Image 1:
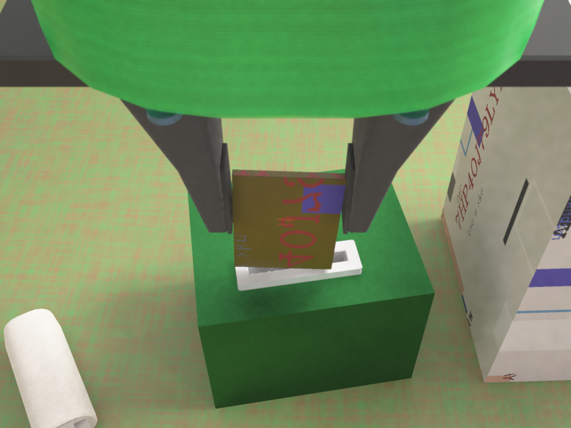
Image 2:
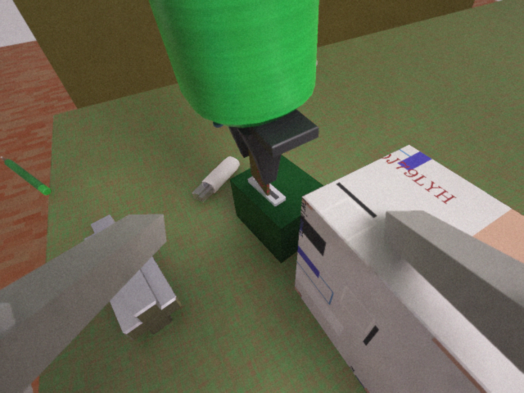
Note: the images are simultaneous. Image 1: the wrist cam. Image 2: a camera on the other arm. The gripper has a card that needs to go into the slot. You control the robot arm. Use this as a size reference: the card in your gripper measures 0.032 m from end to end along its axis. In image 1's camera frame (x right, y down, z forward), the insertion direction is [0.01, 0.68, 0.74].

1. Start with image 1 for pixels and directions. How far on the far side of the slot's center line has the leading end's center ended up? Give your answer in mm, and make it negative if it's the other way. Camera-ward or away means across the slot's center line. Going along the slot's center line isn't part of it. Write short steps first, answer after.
Image 1: leading end at (283, 265), slot at (297, 261)
Image 2: leading end at (260, 184), slot at (266, 187)
Let g be the gap along the axis, d the offset away from image 1's camera, and s the offset to the right in image 1
s ≈ -3.7 mm
In image 1 it looks -0.9 mm out along the axis: 0.62 g + 0.78 d + 0.01 s = -0.9
In image 2 it looks -4.0 mm across the axis (right is positive): 0.89 d + 0.46 s = -4.0
Solving: g = 1.9 mm, d = -2.6 mm
Answer: -2.6

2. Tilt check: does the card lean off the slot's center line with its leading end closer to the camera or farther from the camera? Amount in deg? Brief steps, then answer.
If it were straight, the card would be seen about 38° from end-on
It's seen about 37° from end-on
Its top leans 38 - 37 = 1° closer to the camera, so its leading end points farther from the camera
Answer: farther, 1°

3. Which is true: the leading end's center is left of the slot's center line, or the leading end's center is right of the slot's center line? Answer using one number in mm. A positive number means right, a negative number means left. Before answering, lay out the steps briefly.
Leading end at (283, 265), slot at (297, 261)
Gap along the axis ≈ 1.9 mm
Pushed straight in, it lands at (283, 270)
Its miss has a component of 14.6 px left
Scale that way ≈ 3.96 px/mm
Offset = 14.6 / 3.96 = 3.7 mm
Answer: -3.7

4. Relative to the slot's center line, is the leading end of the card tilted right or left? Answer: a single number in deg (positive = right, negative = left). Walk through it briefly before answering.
Leading end at (283, 265)
30 mm back along its center line: (288, 180)
If it were straight, that would be at (280, 178)
The difference has a component of 8.3 px right
At about 4.7 px/mm, that's 8.3 / 4.7 = 1.8 mm
Its top leans asin(1.8 / 30) = 3° that way, so its leading end points left
Answer: -3

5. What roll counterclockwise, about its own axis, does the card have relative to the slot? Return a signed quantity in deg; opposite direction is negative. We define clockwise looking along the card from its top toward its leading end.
-9

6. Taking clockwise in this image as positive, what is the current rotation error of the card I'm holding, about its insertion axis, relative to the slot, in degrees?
+9°

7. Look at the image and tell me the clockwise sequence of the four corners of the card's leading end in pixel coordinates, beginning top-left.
(234, 260), (330, 263), (331, 270), (234, 267)

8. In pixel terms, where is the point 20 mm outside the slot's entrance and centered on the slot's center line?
(297, 207)

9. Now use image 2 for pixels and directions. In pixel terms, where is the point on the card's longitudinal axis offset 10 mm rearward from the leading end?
(259, 174)

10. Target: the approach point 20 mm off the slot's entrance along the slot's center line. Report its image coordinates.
(264, 166)

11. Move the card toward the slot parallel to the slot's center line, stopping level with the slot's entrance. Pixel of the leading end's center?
(260, 186)

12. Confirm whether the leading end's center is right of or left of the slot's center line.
left

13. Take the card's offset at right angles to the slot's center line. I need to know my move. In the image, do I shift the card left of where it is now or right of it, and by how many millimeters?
Right of it, 3.9 mm
